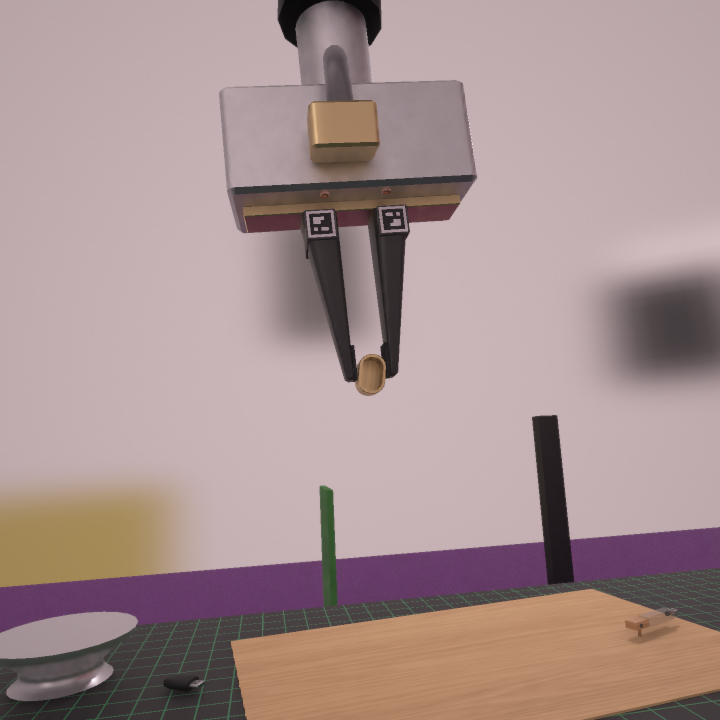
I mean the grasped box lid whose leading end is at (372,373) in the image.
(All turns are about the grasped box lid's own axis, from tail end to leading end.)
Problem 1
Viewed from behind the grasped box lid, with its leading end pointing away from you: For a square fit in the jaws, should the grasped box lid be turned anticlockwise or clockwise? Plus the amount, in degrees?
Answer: clockwise, 11.0°
